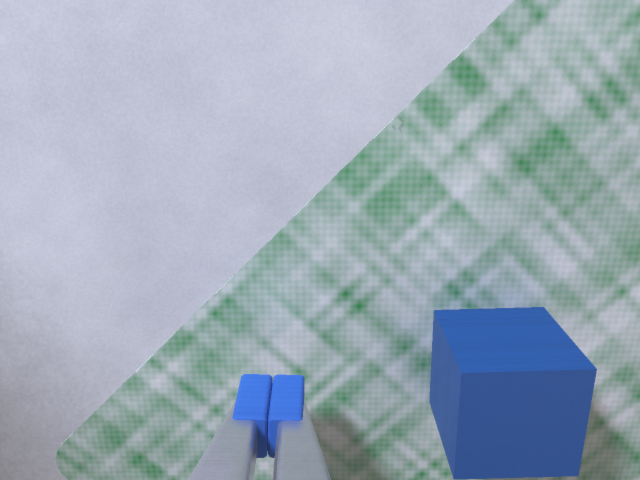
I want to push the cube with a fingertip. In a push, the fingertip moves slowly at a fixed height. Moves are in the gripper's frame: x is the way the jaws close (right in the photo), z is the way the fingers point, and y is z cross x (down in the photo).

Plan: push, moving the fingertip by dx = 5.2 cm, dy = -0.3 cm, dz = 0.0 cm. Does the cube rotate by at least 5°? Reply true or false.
false

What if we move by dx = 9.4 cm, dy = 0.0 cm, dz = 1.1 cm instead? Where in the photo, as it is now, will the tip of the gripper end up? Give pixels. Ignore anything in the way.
[579, 376]

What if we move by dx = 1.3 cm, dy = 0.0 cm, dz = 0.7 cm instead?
[317, 379]

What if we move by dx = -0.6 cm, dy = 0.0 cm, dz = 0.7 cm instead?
[256, 377]
